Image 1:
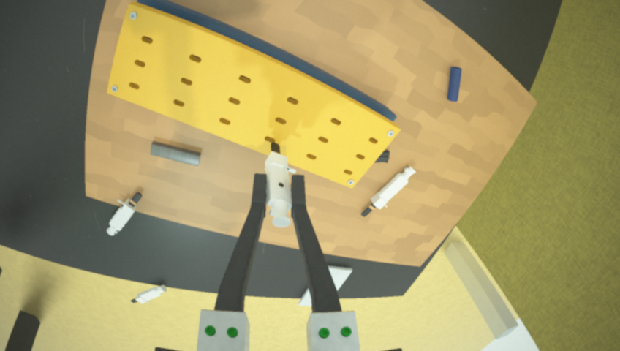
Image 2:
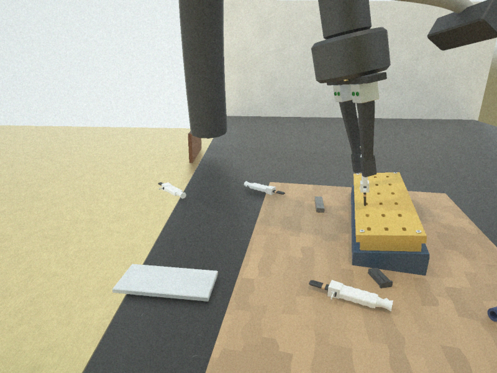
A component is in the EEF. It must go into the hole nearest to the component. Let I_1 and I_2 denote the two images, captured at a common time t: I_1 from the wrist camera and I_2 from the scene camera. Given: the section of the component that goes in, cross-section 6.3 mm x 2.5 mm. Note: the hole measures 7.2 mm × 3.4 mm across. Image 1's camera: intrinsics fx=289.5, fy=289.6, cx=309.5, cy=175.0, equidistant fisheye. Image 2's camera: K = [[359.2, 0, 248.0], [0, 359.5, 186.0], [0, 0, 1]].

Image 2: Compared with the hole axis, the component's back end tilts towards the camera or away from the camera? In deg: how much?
towards, 2°

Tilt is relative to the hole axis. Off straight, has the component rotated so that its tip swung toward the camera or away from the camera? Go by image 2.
Away from the camera

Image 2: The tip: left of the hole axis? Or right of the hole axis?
left

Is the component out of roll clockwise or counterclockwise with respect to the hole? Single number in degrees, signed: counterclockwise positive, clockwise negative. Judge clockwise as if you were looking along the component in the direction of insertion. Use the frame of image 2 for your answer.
0

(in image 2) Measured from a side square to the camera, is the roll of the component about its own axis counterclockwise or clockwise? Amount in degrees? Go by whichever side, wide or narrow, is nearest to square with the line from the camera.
Can't tell exactly from this view: probably between 22° clockwise and 53° counterclockwise. A closer look or another angle would help.

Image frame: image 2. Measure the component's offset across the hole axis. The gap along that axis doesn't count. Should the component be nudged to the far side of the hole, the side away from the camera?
Yes

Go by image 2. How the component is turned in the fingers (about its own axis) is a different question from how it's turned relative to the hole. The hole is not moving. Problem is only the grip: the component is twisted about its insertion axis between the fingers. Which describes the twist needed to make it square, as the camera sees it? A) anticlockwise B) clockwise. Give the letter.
A
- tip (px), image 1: (275, 143)
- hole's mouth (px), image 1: (269, 139)
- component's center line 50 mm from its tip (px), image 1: (279, 200)
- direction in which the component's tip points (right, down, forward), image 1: [-0.14, -0.65, 0.75]
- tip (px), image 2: (365, 205)
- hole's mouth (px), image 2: (366, 203)
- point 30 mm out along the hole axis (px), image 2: (365, 177)
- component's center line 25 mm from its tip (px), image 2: (364, 183)
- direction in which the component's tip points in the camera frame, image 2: [0.13, 0.93, 0.34]
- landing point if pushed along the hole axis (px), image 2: (365, 205)
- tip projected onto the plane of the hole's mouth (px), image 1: (275, 143)

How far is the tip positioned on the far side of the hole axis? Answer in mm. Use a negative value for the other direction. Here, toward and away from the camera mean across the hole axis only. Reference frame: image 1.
+3.1

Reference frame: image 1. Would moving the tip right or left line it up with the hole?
left

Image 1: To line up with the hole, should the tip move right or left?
left
